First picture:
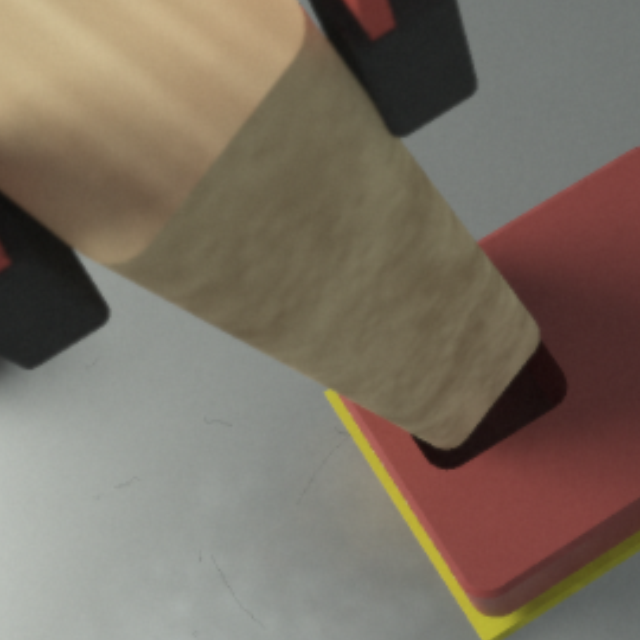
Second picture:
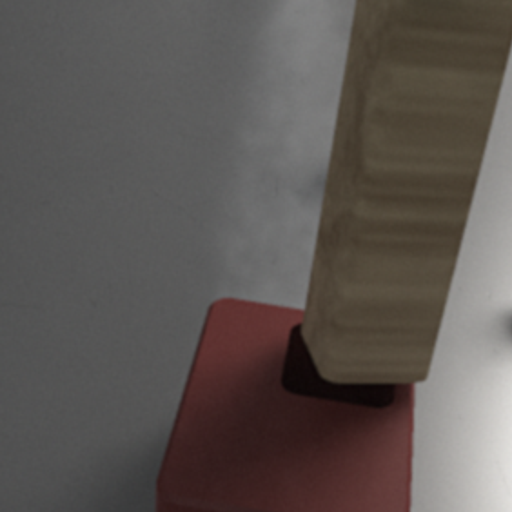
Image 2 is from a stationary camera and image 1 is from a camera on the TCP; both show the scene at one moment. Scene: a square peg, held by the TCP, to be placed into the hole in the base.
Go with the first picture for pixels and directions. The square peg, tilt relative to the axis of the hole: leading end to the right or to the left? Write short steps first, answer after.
Leading end at (438,347)
50 mm back along its center line: (352,274)
If it were straight, that would be at (406,241)
The difference has a component of 60.8 px to the left
At about 7.18 px/mm, that's 60.8 / 7.18 = 8.5 mm
Its tail end leans asin(8.5 / 50) = 10° that way, so its leading end points to the right
Final answer: right
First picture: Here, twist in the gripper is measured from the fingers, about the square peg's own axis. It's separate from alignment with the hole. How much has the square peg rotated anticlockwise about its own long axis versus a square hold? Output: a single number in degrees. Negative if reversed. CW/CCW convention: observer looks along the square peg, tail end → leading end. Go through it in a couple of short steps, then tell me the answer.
Across its leading end, its midline runs from (389,410) to (487,283)
Square in the fingers, that would run from (372,392) to (504,302)
So it's rolled about 18° anticlockwise
Final answer: +18
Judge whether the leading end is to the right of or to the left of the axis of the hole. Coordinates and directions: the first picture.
left
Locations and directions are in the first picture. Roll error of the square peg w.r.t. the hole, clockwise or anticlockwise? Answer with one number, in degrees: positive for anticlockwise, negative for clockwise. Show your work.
Across its leading end, its midline runs from (389,410) to (487,283)
Matched to the hole, that would run from (372,392) to (504,302)
So it's rolled about 18° anticlockwise
Final answer: +18
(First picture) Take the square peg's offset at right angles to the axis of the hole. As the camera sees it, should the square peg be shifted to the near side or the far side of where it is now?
the near side
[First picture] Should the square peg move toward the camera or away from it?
toward
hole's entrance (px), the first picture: (465,370)
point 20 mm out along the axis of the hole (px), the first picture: (457,336)
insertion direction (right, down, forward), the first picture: [-0.04, 0.18, 0.98]
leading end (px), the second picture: (363,352)
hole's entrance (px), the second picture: (340,363)
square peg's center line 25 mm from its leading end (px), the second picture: (381,265)
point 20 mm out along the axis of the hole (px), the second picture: (352,303)
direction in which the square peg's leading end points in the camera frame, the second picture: [-0.14, 0.83, 0.53]
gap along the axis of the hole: 3.2 mm
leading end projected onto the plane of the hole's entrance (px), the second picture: (361,361)
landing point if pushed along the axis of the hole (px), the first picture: (439,352)
